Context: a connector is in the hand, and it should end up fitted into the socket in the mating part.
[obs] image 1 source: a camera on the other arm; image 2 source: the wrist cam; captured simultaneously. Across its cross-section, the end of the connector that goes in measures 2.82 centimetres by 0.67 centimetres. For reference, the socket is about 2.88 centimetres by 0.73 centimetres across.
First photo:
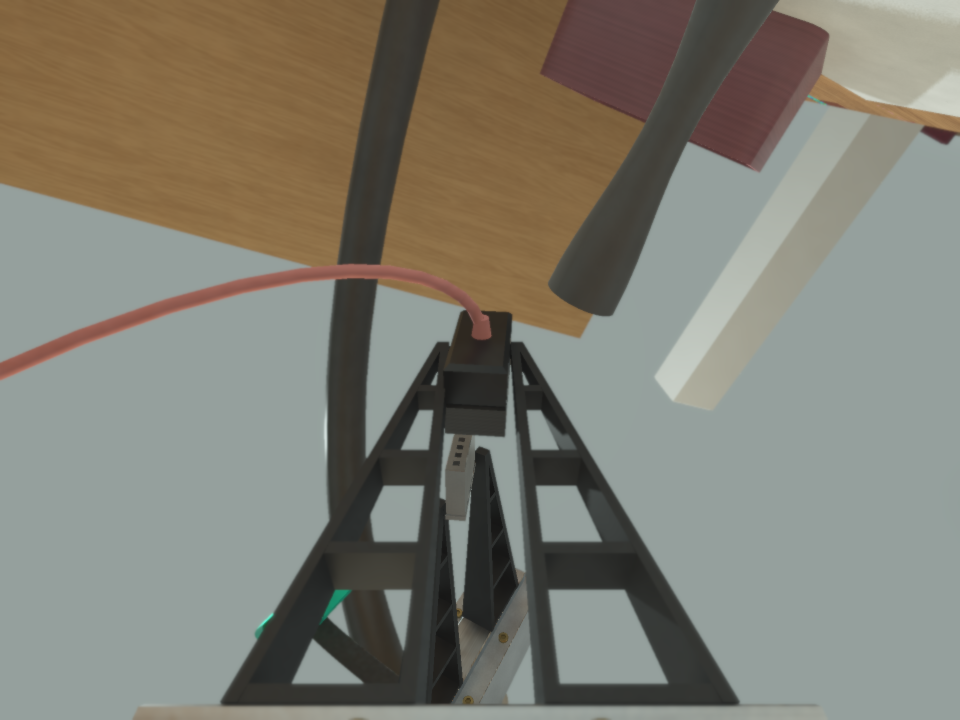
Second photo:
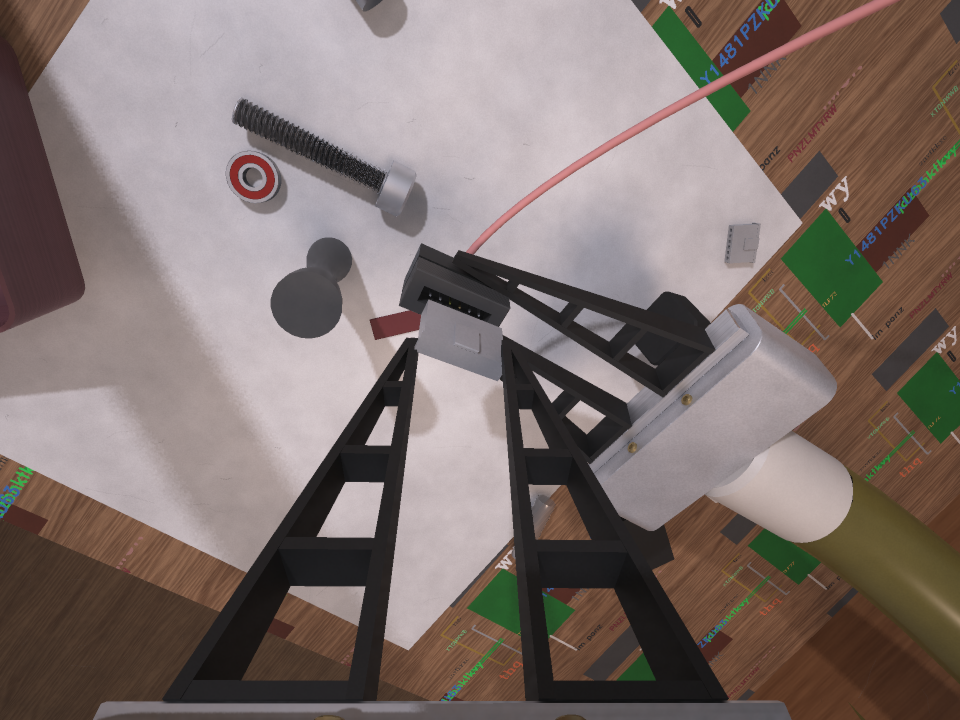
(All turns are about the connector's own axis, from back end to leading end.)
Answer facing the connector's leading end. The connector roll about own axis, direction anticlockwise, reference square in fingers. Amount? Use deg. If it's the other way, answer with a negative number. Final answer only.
+23
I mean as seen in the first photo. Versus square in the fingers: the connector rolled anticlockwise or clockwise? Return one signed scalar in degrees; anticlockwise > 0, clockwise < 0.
+23
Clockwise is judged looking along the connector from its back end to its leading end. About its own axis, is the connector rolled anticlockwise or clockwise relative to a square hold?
clockwise
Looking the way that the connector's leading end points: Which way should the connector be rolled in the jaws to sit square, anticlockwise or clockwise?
anticlockwise
